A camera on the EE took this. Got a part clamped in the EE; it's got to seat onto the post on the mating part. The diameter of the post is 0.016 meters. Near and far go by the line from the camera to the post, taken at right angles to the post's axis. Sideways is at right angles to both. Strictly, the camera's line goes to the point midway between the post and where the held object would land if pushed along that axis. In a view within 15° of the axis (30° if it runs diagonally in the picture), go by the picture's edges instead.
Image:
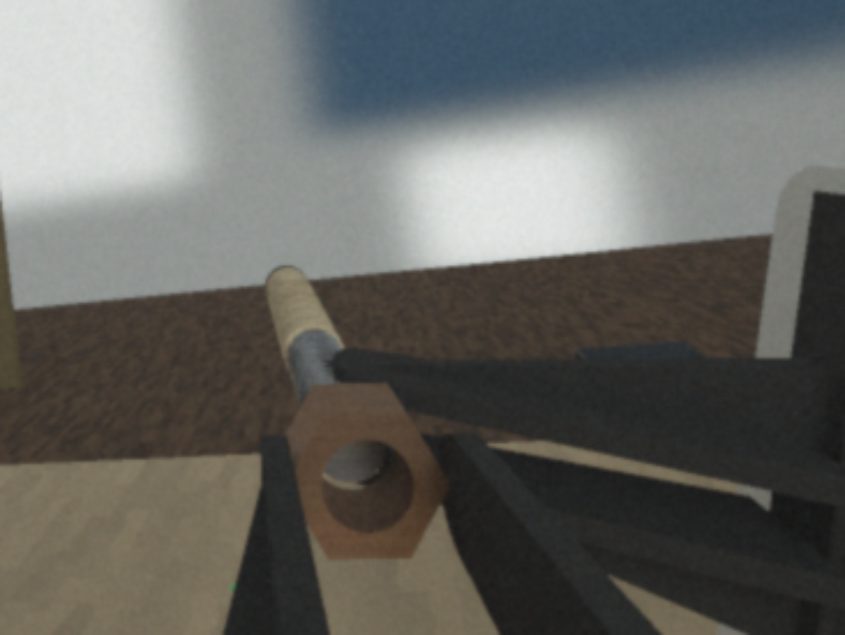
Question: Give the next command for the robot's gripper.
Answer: It's lined up and straight, so slide it straight on.
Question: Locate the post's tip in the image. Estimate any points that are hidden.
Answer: (350, 445)
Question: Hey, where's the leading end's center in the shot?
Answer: (351, 447)
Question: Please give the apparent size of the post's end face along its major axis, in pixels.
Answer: 73 px
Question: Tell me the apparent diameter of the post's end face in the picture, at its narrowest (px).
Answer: 71 px
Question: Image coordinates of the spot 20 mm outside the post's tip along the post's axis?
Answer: (374, 505)
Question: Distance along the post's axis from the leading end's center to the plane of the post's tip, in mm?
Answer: 1 mm
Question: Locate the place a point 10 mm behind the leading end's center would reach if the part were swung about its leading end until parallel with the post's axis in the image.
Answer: (362, 474)
